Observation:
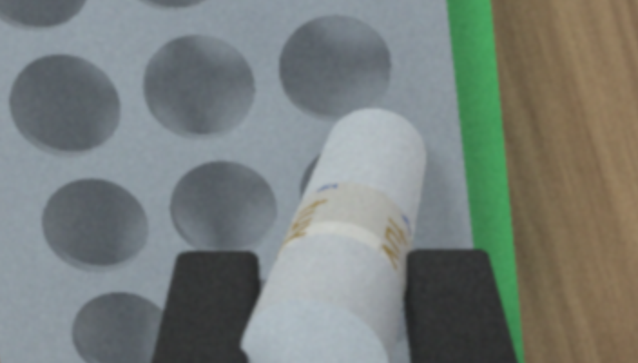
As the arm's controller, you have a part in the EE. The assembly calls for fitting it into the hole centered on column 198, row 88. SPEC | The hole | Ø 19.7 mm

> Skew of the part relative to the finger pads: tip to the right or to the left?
Right
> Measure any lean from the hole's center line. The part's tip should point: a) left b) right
a
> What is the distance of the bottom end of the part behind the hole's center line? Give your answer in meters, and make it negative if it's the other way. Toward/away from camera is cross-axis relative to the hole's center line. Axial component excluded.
0.003
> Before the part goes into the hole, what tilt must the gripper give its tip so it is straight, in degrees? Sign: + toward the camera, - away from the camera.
-2°
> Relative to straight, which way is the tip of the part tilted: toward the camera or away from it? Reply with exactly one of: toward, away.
toward
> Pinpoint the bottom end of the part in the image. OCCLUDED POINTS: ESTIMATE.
[376, 152]
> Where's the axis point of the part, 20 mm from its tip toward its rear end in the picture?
[357, 215]
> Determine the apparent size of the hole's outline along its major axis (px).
113
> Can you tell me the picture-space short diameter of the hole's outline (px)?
104
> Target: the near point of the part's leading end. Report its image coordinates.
[381, 111]
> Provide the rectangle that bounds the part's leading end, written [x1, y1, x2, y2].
[332, 110, 421, 192]
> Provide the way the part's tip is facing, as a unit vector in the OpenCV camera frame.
[0.21, -0.29, 0.93]
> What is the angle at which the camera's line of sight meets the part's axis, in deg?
27
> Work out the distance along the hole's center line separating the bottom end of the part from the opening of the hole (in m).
0.012
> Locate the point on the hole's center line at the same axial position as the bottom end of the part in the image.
[188, 116]
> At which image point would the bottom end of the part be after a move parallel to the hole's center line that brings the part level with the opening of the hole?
[371, 121]
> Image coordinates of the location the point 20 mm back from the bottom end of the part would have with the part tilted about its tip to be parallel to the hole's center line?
[385, 215]
